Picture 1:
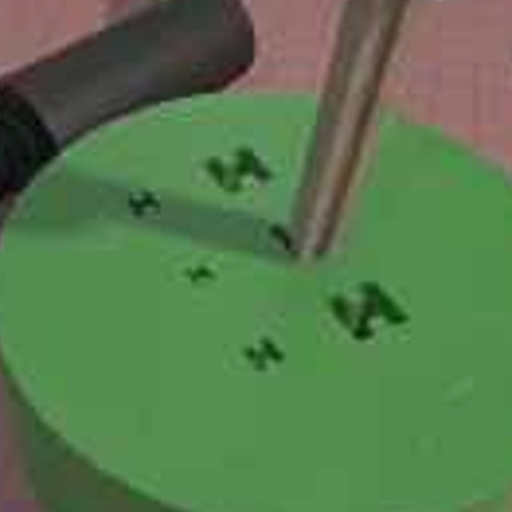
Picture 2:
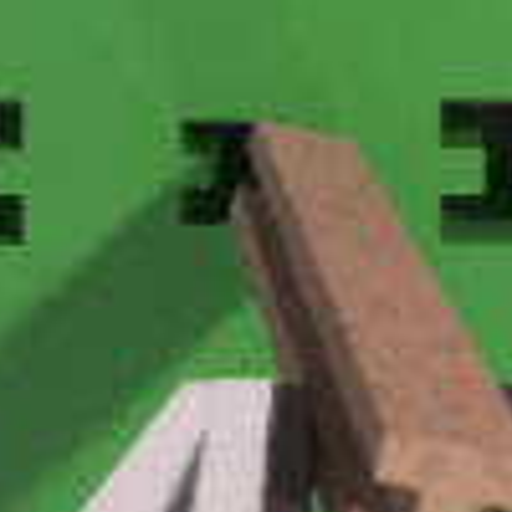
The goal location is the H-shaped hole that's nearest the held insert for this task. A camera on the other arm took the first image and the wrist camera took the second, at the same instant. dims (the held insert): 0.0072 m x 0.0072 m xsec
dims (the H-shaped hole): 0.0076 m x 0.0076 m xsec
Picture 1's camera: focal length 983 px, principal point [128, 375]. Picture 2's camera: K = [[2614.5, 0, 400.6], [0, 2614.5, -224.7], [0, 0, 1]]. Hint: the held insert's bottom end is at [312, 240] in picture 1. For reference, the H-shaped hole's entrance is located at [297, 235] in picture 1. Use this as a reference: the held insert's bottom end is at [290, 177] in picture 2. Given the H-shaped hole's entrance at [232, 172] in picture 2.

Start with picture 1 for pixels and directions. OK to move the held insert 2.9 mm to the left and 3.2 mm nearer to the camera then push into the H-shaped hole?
Not yet. That move goes the wrong way. Swing the held insert's tail end 3 deg to the left and 6 deg further from the camera, pivoting on its tip. Roll it 15 deg anticlockwise, as seen from its tail end. Move the held insert 2.9 mm to the left and 3.2 mm further from the camera. Then slide it straight in.
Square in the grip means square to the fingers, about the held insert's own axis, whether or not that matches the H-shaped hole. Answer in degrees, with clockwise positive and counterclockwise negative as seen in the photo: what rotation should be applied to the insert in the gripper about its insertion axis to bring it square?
-15°
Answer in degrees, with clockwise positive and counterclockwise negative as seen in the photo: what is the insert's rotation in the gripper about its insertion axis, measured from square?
+15°
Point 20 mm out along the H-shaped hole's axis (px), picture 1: [313, 146]
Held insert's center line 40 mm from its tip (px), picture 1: [366, 60]
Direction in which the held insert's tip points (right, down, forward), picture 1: [-0.03, 0.52, 0.85]
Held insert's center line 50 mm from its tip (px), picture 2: [375, 369]
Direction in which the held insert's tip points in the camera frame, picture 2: [-0.13, -0.05, 0.99]
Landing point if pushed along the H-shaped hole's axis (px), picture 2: [291, 171]
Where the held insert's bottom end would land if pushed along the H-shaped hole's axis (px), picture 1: [311, 250]
